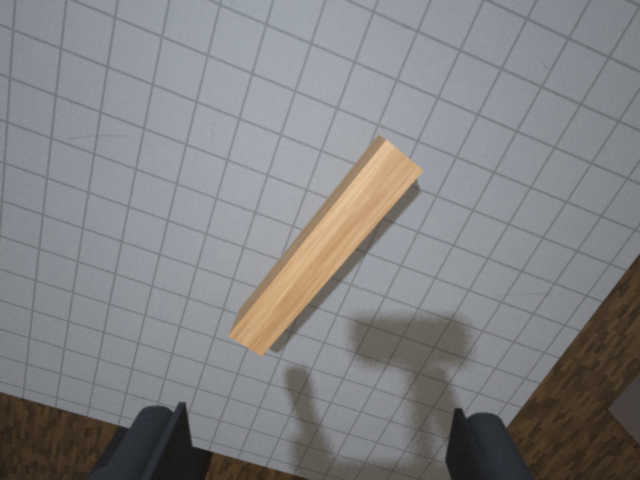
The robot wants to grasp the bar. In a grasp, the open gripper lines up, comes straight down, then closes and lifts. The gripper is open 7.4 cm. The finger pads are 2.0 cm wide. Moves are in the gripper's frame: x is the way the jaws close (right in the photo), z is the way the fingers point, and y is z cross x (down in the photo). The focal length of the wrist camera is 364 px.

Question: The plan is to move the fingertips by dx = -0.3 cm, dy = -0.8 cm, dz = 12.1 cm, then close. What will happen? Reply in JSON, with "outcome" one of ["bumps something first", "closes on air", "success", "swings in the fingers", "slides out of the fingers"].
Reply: {"outcome": "success"}

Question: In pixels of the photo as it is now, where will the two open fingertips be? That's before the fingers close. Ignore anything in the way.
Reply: (254, 246) and (380, 248)

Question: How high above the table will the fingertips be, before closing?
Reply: 1.1 cm
